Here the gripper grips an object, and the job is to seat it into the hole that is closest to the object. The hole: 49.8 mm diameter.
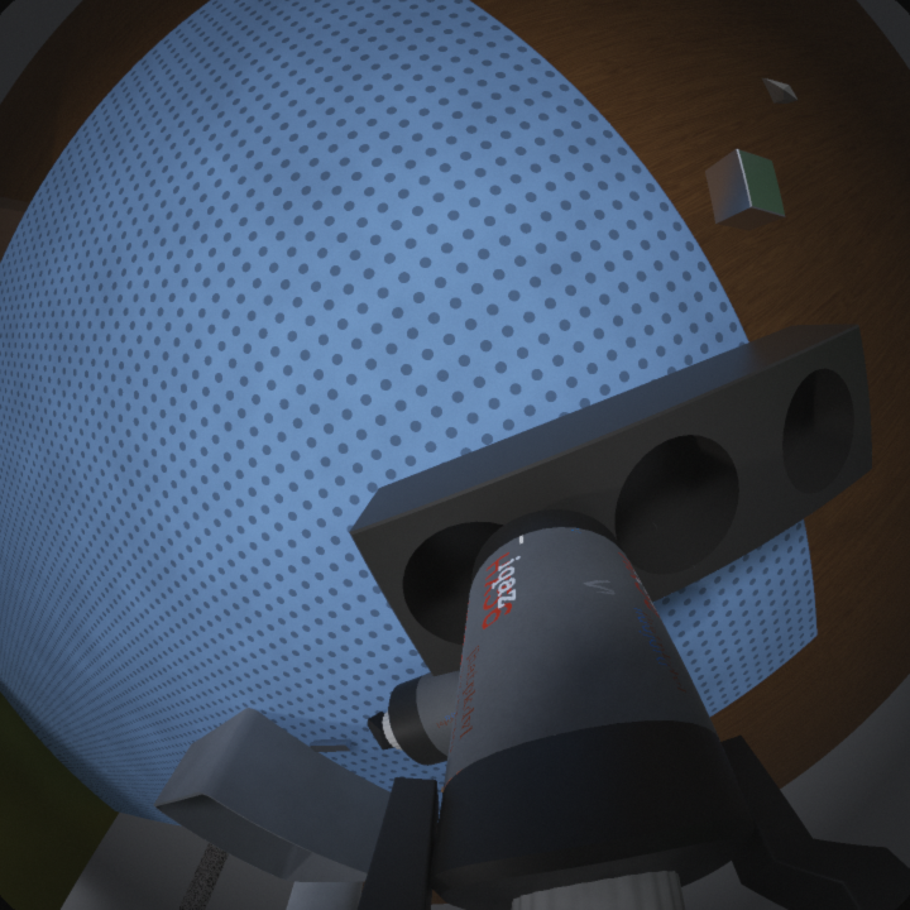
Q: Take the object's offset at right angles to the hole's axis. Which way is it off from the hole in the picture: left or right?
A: Right
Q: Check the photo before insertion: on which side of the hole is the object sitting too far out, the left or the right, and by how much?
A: The right, 23.0 mm
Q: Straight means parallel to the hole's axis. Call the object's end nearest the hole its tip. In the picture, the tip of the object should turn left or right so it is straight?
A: left
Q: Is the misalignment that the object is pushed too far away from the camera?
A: No
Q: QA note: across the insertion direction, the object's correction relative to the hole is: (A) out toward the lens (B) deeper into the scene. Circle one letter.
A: B
